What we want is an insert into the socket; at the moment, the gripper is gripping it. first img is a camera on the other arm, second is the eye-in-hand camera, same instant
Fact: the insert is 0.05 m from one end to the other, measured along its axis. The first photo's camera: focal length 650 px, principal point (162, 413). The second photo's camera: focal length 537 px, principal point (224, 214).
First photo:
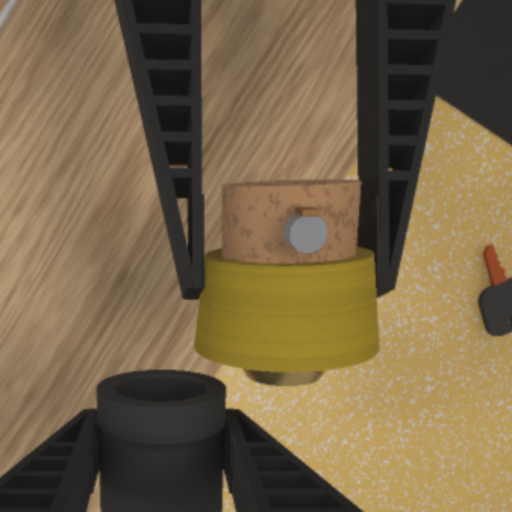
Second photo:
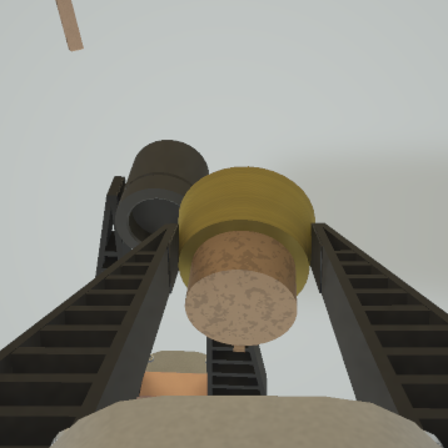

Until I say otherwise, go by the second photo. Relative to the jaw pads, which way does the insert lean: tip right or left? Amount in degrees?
right, 3°
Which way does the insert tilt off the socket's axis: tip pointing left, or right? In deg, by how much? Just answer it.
right, 2°
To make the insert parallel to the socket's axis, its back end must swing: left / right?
right
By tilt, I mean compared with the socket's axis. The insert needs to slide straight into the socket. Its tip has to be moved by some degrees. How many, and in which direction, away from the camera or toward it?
3 degrees, away from the camera.
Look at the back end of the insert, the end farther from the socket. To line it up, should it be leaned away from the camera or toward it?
Toward it
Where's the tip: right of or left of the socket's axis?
right
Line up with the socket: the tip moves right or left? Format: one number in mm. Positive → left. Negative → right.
32
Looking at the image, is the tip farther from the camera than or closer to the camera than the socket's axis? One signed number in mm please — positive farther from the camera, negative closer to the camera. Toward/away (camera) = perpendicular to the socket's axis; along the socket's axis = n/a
-13
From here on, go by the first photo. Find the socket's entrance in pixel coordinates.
(161, 386)
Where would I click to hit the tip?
(283, 374)
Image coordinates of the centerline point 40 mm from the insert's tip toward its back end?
(288, 222)
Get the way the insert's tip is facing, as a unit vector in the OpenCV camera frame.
[0.03, 0.93, 0.37]
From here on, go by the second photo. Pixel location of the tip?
(247, 209)
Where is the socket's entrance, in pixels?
(159, 225)
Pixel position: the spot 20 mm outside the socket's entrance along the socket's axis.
(151, 259)
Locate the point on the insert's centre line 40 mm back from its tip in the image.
(242, 287)
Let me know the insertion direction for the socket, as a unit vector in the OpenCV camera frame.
[0.04, -0.59, 0.81]
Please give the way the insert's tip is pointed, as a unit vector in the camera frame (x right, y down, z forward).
[0.07, -0.62, 0.78]
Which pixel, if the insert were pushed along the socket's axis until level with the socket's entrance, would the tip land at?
(247, 207)
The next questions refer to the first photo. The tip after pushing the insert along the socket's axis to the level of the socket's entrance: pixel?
(283, 376)
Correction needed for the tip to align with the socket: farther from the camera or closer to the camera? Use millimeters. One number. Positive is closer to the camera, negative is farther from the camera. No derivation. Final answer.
13
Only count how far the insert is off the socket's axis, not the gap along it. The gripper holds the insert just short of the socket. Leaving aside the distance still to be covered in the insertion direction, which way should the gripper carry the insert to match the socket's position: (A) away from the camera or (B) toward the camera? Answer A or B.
B
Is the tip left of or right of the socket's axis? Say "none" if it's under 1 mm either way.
right
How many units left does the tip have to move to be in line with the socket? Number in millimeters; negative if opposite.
32
